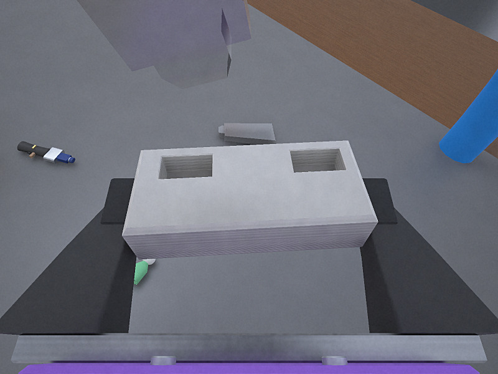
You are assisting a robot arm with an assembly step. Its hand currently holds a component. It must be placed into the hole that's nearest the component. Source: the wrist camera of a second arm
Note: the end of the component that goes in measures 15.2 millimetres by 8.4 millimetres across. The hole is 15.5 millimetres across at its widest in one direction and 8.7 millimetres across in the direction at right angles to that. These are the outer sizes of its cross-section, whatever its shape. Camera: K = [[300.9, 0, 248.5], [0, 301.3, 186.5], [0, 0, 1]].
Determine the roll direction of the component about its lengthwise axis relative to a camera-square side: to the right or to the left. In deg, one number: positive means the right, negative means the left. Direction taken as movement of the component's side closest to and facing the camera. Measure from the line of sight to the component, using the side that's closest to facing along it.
-17.5
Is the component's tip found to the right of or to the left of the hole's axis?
Right
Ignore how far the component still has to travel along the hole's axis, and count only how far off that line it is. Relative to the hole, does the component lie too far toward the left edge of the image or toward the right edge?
It lies too far toward the right edge.
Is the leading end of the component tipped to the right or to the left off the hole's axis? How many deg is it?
Right, 14.8 deg
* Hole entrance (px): (186, 165)
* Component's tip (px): (205, 75)
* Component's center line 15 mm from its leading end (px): (174, 6)
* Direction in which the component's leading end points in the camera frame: [0.26, 0.54, 0.80]
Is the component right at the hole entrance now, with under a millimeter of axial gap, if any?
No
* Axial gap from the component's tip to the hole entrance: 29.0 mm
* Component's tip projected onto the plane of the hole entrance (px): (217, 163)
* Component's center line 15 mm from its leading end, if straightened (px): (194, 1)
